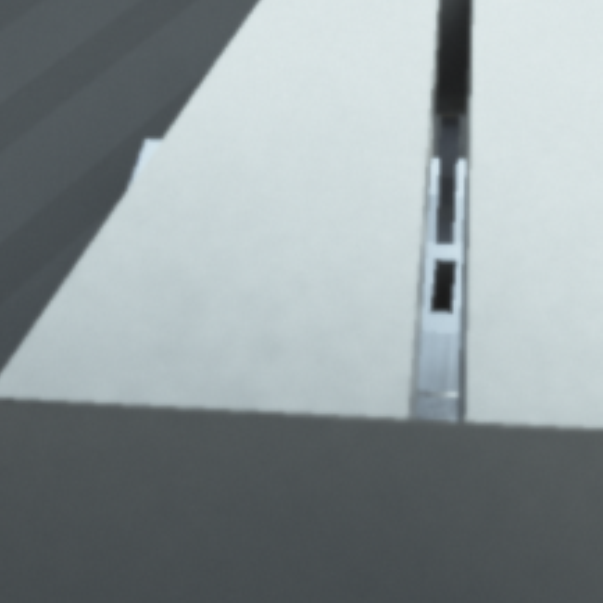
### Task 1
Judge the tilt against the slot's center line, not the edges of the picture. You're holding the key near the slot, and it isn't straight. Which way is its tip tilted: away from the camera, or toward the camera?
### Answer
toward
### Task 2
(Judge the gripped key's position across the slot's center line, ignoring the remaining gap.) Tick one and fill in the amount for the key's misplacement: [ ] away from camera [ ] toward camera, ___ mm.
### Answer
Toward camera, 3.0 mm
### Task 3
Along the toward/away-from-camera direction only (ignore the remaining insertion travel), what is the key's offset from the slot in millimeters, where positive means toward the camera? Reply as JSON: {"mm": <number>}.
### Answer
{"mm": 3.0}
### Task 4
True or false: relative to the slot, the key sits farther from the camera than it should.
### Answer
False
